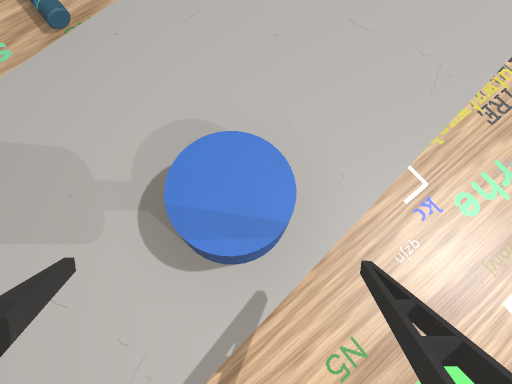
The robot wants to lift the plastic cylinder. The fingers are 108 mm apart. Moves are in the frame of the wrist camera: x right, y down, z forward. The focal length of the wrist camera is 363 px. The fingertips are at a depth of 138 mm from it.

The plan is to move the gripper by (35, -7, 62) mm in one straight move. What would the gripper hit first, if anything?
The plastic cylinder

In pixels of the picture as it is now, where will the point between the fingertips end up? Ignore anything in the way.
(294, 230)

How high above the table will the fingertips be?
1 mm

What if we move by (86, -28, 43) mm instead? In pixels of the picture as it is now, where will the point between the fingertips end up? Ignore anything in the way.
(400, 191)

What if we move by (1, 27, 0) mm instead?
(221, 336)

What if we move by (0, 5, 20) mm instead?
(223, 267)

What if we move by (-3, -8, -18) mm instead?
(203, 251)

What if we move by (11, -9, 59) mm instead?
(250, 226)

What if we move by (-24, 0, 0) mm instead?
(155, 265)

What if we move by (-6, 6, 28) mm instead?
(212, 267)

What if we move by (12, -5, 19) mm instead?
(251, 245)
